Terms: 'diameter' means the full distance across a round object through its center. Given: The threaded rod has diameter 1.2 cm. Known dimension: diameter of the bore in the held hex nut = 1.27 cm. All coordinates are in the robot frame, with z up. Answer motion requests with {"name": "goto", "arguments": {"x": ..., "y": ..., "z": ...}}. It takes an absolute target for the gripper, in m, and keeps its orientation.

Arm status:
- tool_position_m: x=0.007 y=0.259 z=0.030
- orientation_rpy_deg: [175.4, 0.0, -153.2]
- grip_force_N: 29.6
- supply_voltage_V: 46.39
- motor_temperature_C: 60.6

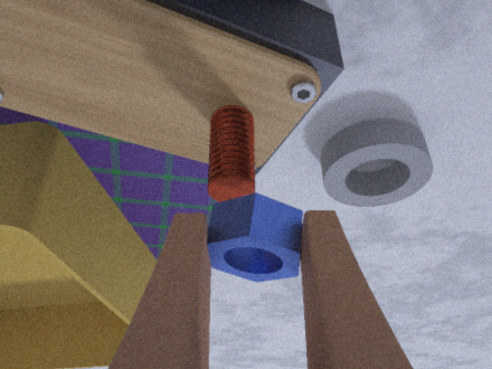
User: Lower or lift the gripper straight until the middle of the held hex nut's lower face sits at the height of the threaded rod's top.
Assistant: {"name": "goto", "arguments": {"x": 0.007, "y": 0.259, "z": 0.020}}
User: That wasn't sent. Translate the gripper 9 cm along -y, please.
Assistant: {"name": "goto", "arguments": {"x": 0.007, "y": 0.169, "z": 0.030}}
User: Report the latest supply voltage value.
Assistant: 46.39 V
